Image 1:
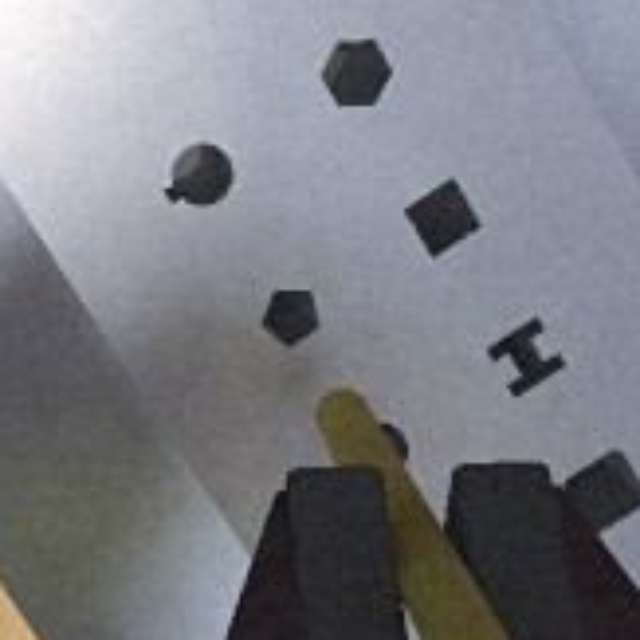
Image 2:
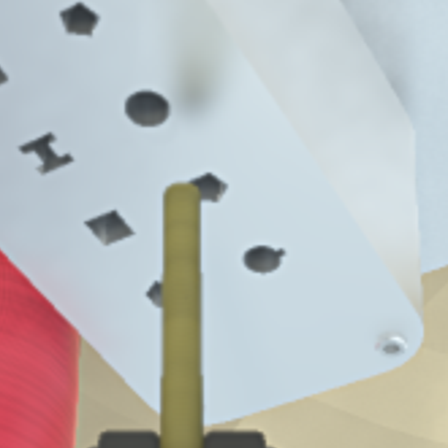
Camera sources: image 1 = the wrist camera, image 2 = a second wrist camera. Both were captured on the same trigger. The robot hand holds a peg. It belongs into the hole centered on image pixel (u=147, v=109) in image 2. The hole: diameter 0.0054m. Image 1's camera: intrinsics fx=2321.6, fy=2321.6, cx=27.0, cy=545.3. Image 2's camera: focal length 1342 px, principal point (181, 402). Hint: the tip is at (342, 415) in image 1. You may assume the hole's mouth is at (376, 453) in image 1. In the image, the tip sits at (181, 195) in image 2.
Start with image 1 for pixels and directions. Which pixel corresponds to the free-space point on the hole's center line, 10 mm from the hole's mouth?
(403, 482)
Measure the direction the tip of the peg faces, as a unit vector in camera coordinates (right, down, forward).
[0.01, -0.28, 0.96]
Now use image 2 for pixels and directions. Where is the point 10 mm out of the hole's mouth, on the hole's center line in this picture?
(139, 165)
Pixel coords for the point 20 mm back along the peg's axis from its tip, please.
(181, 322)
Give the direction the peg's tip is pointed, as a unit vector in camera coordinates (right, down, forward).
[0.00, -0.77, 0.64]
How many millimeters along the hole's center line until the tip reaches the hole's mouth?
9 mm
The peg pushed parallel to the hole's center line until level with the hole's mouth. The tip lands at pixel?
(187, 146)
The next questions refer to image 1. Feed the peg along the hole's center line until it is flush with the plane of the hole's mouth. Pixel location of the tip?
(321, 392)
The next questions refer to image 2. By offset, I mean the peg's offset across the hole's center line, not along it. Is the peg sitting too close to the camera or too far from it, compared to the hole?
Too far
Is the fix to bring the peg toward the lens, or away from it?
Toward the lens, 5 mm.
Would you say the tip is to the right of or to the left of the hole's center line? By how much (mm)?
right, 5 mm
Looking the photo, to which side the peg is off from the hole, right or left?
Right
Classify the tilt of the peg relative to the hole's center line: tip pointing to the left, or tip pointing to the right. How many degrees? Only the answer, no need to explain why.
left, 4°
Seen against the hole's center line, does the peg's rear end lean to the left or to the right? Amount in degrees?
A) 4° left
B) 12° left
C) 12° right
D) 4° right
D
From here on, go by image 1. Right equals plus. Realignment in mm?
5 mm
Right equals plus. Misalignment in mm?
-5 mm
